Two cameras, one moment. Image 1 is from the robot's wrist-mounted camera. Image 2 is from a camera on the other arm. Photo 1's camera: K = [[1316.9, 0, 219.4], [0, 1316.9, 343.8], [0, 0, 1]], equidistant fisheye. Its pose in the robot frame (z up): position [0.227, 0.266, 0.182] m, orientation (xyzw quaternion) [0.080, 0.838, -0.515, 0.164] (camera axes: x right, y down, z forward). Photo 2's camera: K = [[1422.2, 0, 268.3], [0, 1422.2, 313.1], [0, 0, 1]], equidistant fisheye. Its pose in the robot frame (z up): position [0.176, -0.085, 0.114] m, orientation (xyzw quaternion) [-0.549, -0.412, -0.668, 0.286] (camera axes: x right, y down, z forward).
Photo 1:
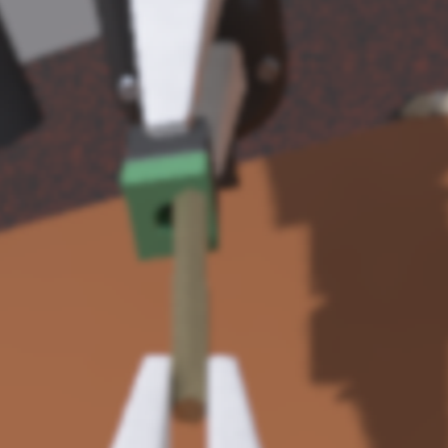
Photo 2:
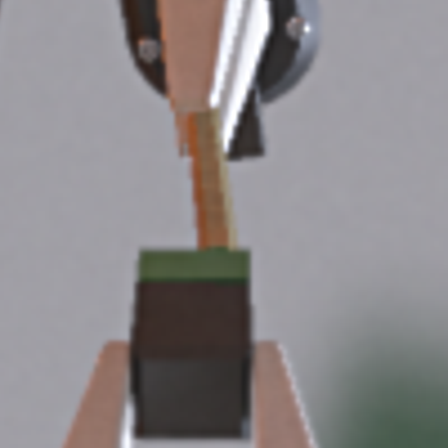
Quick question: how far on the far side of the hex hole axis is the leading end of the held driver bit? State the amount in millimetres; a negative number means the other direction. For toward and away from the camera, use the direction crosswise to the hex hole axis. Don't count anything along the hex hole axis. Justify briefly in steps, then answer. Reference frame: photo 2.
Photo 2: tip at (220, 260), hex hole at (194, 293)
Photo 1: tip at (191, 202), hex hole at (171, 218)
Let g be the gap along the axis, d the offset away from photo 2's camera, and s the offset to the right in photo 2
s ≈ 3.2 mm
In photo 2 it looks 4.4 mm out along the axis: 0.51 g - 0.86 d + 0.01 s = 4.4
In photo 1 it looks -2.6 mm out along the axis: 0.46 g + 0.21 d - 0.86 s = -2.6
Solving: g = 2.1 mm, d = -3.8 mm
Answer: -3.8

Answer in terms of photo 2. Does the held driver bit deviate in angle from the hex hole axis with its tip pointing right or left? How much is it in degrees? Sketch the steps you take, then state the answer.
Tip at (220, 260)
30 mm back along its center line: (208, 161)
If it were straight, that would be at (220, 161)
The difference has a component of 11.9 px left
At about 6.79 px/mm, that's 11.9 / 6.79 = 1.8 mm
Its rear end leans asin(1.8 / 30) = 3° that way, so its tip points right
Answer: Right, 3°

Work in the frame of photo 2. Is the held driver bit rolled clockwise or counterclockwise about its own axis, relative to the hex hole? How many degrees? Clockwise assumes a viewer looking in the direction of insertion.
Unclear from this view: probably between 14° clockwise and 14° counterclockwise. A closer look or another angle would help.

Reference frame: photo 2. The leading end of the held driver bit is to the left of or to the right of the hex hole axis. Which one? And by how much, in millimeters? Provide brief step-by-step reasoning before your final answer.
Tip at (220, 260), hex hole at (194, 293)
Gap along the axis ≈ 2.0 mm
Pushed straight in, it lands at (220, 268)
Its miss has a component of 25.0 px right
Scale that way ≈ 7.8 px/mm
Offset = 25.0 / 7.8 = 3.2 mm
Answer: Right, 3.2 mm

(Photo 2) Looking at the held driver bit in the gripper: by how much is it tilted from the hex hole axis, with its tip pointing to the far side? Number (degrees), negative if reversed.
0
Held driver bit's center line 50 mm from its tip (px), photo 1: (190, 404)
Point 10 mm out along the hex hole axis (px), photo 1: (169, 248)
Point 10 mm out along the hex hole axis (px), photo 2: (195, 256)
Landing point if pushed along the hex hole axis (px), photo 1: (191, 196)
